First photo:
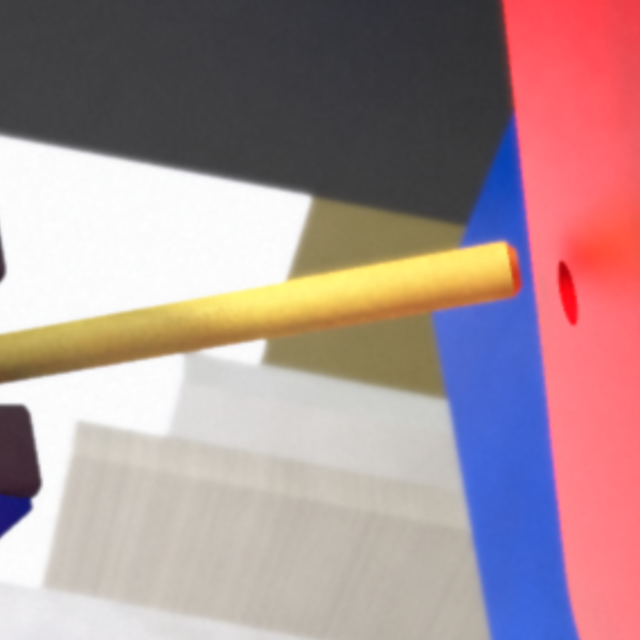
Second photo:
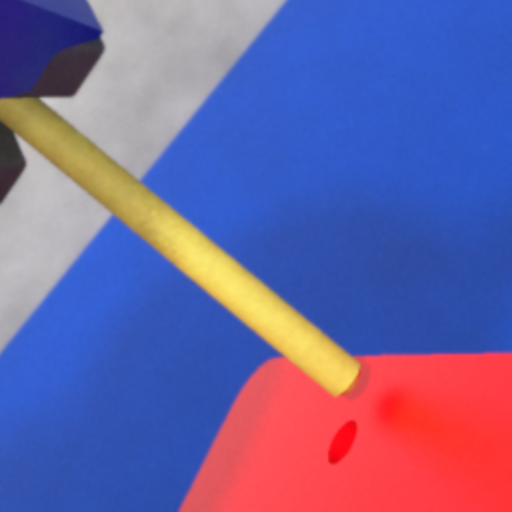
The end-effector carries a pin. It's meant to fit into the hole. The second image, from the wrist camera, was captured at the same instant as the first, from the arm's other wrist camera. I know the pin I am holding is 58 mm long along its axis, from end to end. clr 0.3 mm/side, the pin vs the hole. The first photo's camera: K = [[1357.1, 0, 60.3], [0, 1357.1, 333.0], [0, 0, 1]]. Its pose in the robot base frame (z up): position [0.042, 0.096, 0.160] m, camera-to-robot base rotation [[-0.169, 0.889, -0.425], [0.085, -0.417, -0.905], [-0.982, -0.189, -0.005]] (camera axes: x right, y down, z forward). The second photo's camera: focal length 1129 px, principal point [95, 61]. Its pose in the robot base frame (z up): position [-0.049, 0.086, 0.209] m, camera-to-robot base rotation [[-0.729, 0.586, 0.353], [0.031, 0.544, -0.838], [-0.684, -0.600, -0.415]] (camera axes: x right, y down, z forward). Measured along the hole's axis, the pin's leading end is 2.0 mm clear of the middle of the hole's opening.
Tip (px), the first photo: [518, 267]
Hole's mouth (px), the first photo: [567, 293]
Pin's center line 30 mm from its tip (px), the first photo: [124, 337]
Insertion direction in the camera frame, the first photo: [0.97, -0.18, -0.13]
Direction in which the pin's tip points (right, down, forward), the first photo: [0.95, -0.17, -0.26]
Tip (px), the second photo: [350, 383]
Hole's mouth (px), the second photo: [342, 442]
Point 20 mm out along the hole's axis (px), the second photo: [171, 332]
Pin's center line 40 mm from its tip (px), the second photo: [37, 123]
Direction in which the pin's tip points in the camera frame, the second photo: [0.77, 0.64, -0.02]
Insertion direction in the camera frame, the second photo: [0.84, 0.54, 0.06]
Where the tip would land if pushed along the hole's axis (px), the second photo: [367, 394]
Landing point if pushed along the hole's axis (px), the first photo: [546, 262]
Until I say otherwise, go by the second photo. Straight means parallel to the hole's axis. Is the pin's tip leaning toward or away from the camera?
It's leaning toward the camera.
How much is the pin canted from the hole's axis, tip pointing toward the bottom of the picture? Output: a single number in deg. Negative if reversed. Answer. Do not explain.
7.0
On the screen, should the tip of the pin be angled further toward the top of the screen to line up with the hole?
Yes
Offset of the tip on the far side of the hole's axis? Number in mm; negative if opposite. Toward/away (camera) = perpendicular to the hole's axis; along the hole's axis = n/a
0.5
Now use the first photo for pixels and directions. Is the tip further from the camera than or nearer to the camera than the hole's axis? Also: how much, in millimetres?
Further, 4.7 mm
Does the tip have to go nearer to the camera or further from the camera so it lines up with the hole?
Nearer
